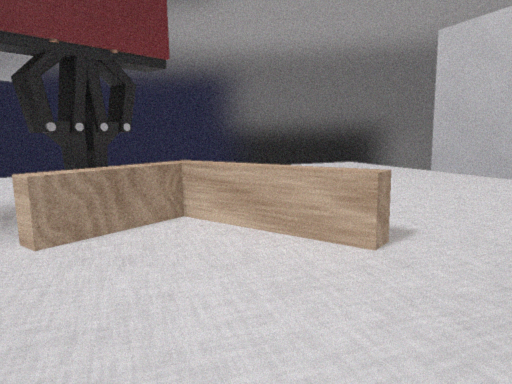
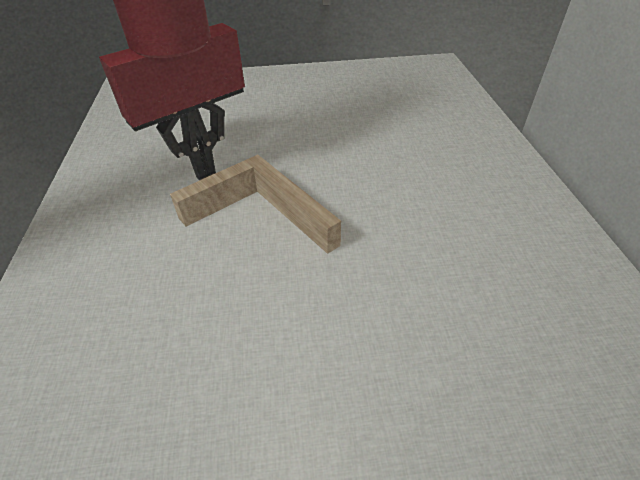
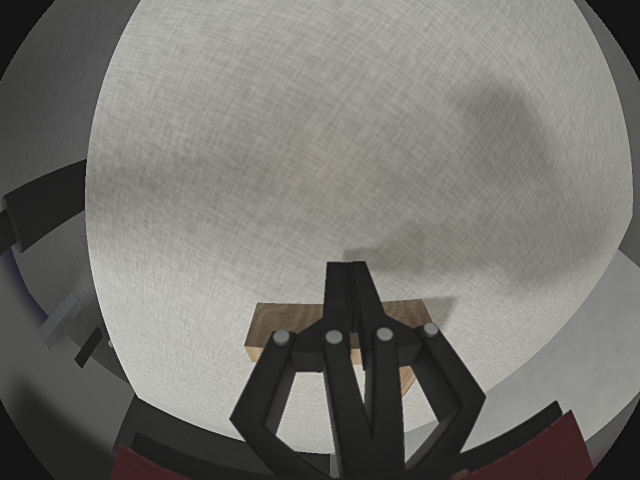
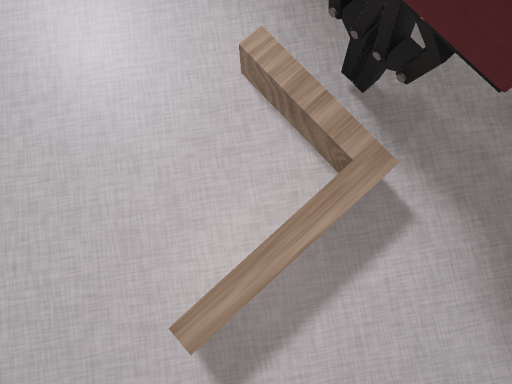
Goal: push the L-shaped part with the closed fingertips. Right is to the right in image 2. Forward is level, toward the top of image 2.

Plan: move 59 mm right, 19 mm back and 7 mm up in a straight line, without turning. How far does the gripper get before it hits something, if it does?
About 28 mm
